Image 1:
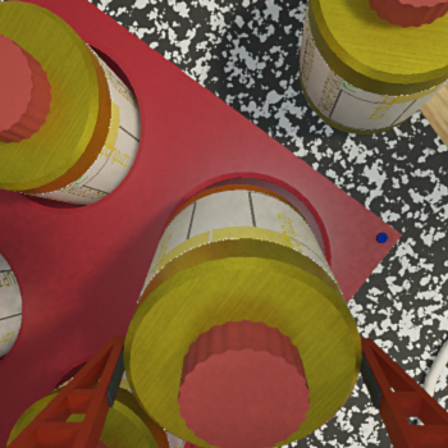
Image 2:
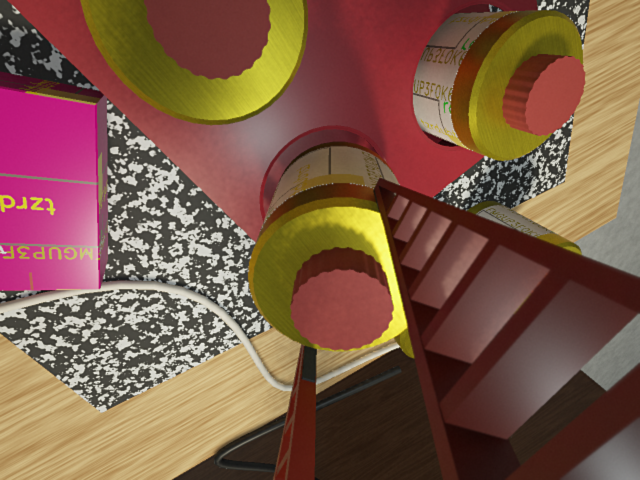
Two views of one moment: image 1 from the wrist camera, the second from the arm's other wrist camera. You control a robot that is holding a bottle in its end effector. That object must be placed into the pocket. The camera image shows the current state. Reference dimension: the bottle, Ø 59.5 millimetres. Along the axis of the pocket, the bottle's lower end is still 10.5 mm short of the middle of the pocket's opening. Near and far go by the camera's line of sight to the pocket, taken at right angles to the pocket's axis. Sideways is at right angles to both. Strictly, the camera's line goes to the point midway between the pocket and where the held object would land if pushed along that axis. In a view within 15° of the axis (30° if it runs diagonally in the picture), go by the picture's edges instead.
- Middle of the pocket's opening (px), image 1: [242, 261]
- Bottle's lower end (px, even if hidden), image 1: [237, 261]
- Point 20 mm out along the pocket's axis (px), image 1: [238, 263]
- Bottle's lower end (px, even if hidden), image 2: [337, 202]
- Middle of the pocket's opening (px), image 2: [328, 195]
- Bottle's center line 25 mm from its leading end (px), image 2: [338, 225]
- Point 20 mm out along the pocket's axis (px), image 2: [343, 212]
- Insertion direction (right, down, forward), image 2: [-0.36, -0.48, 0.80]
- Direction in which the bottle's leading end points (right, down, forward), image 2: [0.01, -0.48, 0.88]
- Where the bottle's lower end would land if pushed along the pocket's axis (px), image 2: [329, 194]
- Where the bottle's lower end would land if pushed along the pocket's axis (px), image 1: [239, 260]
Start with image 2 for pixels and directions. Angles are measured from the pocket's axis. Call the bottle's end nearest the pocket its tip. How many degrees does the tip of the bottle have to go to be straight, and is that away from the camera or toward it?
16°, toward the camera
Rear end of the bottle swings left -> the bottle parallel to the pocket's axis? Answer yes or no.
No
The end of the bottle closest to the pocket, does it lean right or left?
It leans right.
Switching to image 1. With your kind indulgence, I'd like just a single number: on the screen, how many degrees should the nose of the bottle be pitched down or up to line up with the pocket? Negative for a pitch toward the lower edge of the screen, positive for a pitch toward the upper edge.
-21°
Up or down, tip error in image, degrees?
Up 21°
